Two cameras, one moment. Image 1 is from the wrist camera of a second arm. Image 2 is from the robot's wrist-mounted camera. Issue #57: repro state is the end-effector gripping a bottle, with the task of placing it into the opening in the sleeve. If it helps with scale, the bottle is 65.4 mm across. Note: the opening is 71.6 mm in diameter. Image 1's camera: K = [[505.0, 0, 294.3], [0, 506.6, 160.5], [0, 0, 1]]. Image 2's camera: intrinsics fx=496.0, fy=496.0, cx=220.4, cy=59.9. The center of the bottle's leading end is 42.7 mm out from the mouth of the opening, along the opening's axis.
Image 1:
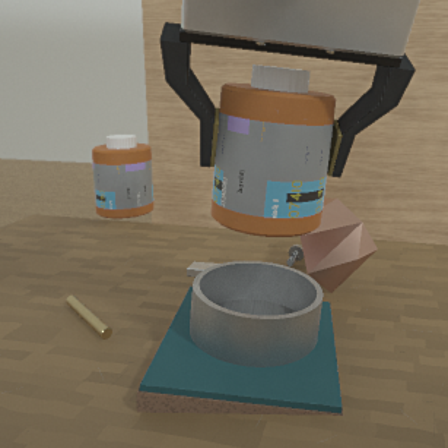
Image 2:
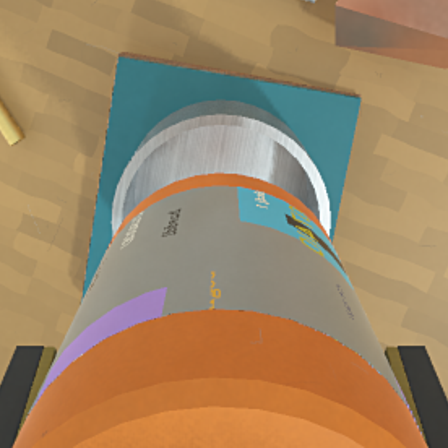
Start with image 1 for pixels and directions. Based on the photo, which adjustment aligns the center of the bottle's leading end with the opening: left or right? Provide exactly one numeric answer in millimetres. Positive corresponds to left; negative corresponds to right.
0.0
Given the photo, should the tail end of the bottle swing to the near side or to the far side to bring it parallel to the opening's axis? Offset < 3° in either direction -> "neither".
neither
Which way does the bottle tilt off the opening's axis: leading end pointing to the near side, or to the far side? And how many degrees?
0°
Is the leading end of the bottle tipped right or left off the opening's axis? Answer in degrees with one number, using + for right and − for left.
0
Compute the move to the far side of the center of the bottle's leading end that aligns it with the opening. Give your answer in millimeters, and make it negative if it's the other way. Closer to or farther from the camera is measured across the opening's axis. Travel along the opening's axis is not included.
-0.7
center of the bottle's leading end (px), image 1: (265, 219)
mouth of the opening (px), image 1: (258, 286)
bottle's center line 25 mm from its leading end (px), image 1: (270, 178)
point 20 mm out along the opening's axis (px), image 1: (262, 255)
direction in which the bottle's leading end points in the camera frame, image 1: [-0.11, 0.98, 0.19]
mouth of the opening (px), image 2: (221, 222)
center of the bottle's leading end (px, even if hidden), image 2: (221, 285)
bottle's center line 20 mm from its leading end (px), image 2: (221, 333)
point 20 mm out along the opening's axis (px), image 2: (221, 248)
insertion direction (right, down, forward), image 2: [0.00, -0.10, 0.99]
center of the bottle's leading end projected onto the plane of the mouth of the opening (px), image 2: (221, 220)
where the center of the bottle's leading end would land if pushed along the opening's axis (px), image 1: (258, 286)
